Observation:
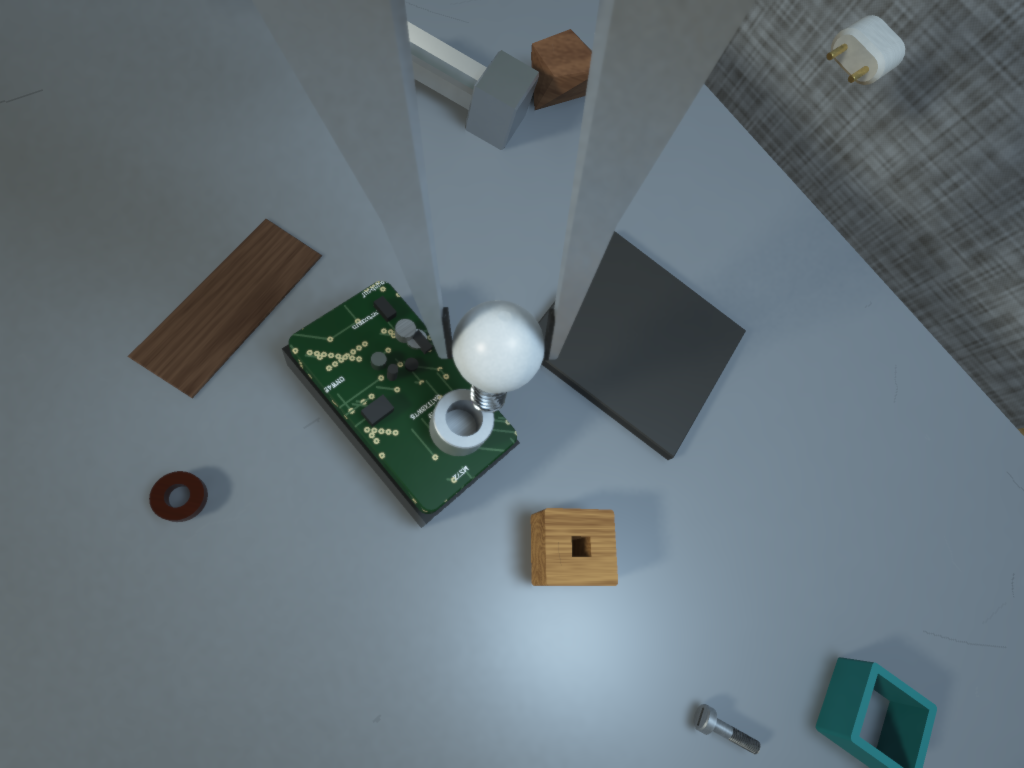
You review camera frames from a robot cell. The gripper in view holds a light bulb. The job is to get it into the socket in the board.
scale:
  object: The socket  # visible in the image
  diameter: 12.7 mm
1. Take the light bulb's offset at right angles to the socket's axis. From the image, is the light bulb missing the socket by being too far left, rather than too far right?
No
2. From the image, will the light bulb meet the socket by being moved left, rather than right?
Yes
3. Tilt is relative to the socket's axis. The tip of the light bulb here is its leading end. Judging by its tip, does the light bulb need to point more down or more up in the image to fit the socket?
up
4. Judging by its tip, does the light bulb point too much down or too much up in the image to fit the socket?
down
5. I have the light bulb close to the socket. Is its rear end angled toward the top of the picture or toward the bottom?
Top
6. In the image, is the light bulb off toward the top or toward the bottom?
Top
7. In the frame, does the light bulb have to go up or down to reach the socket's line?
It has to go down in the frame.
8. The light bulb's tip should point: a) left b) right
a
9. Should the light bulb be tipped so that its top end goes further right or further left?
right
